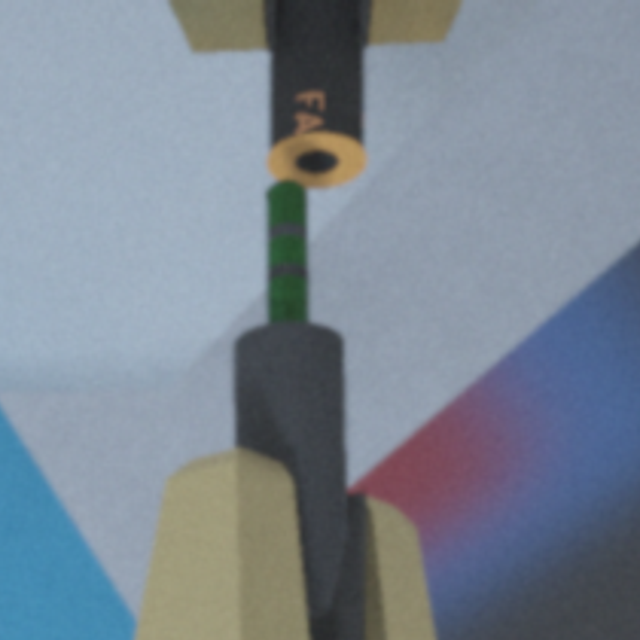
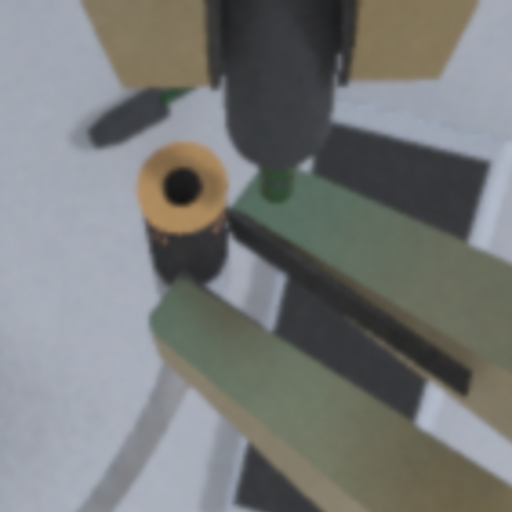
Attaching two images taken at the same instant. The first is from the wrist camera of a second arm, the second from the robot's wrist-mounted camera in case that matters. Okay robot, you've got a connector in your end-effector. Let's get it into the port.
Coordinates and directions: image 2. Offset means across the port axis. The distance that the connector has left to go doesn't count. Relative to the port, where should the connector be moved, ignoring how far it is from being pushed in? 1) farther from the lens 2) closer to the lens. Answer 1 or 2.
1
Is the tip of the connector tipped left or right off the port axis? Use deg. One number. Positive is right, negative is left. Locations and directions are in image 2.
0
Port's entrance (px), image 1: x=316, y=161
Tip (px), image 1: x=286, y=186
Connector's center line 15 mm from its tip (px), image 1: x=288, y=356
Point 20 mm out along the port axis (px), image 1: x=315, y=369
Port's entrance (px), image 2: x=182, y=187
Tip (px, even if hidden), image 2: x=277, y=188
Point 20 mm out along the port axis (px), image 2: x=169, y=80
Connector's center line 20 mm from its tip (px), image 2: x=279, y=80
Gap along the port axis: 8.0 mm
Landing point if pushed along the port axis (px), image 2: x=276, y=225
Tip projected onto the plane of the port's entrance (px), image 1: x=287, y=96
